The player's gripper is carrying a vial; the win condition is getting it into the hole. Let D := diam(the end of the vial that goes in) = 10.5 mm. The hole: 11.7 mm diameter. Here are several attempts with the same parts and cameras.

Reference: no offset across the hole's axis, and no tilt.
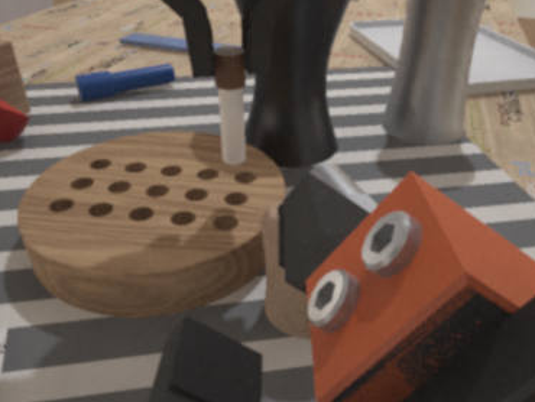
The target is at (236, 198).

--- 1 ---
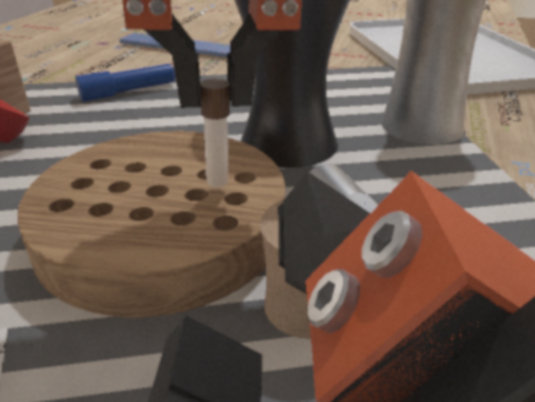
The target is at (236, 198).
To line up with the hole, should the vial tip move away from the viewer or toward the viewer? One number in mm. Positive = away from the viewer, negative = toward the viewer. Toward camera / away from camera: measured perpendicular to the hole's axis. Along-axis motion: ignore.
-8
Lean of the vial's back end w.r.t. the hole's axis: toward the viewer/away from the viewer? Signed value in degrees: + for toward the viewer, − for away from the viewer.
0
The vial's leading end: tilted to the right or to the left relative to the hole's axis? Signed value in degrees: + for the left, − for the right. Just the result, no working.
2
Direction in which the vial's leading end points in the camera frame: [-0.04, 0.84, 0.54]

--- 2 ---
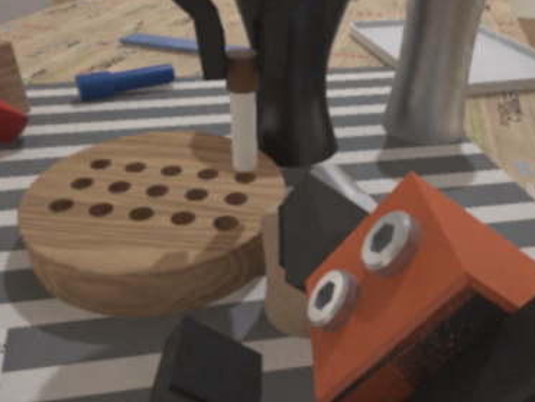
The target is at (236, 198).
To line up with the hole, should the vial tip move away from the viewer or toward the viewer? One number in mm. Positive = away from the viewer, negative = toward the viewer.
10
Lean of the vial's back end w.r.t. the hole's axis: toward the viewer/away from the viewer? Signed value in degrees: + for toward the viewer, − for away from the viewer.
0
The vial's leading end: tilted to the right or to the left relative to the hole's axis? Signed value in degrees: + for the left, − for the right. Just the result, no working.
0
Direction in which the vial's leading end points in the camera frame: [0.00, 0.83, 0.55]

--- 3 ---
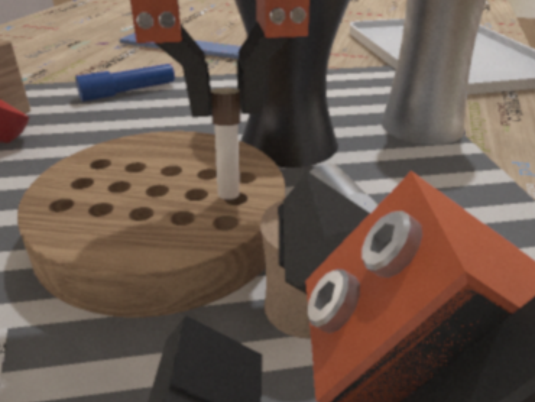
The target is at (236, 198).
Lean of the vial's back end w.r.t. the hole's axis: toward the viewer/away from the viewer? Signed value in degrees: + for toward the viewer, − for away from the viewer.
-9
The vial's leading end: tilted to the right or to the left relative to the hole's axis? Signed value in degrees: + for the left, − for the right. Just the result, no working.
1
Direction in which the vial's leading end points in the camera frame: [-0.01, 0.91, 0.41]

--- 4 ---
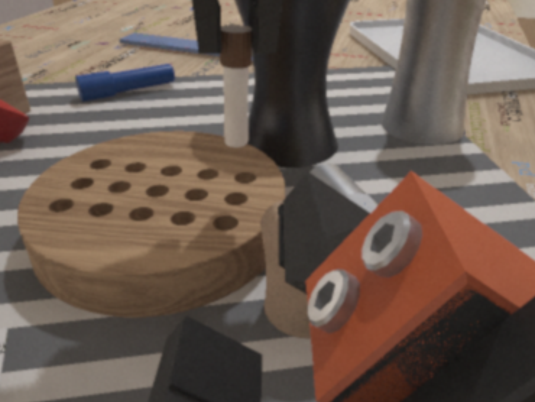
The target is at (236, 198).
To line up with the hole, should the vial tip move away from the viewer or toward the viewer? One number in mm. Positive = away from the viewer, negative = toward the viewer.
-1
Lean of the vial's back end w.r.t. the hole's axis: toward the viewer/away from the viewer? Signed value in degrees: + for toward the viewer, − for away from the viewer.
-1
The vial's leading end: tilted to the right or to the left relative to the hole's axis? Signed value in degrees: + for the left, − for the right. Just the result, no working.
2
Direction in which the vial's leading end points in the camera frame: [-0.04, 0.84, 0.53]

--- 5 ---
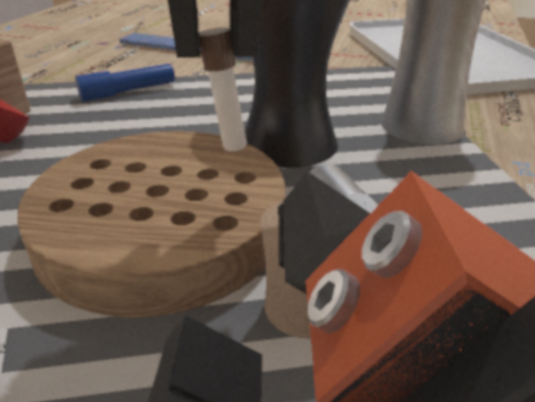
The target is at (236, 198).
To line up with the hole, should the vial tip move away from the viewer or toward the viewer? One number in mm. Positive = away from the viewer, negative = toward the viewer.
3
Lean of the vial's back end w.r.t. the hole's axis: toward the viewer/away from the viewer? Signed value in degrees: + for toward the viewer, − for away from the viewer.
-3
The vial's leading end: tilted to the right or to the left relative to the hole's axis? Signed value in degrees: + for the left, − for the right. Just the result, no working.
-7
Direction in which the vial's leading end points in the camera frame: [0.13, 0.85, 0.51]

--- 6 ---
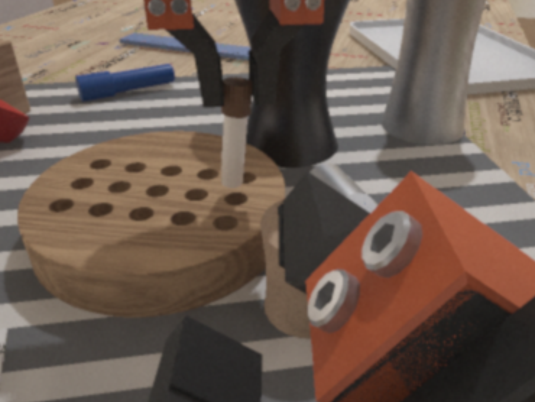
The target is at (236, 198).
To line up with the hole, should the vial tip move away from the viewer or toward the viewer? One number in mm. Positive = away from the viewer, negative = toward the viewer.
-3
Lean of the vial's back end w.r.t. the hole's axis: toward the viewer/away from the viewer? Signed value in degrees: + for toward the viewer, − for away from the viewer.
-2
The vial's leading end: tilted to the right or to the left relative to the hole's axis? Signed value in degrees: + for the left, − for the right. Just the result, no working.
6
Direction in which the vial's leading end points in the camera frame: [-0.10, 0.85, 0.51]

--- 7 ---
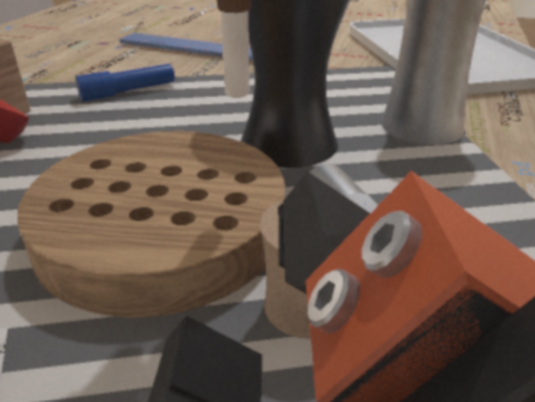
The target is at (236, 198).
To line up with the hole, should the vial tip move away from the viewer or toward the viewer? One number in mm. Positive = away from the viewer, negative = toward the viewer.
-1
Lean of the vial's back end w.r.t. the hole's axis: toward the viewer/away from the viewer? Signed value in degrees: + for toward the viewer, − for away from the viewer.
6
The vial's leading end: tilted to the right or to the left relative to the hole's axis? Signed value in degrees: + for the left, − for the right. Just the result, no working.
0
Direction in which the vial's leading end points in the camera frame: [-0.02, 0.77, 0.64]
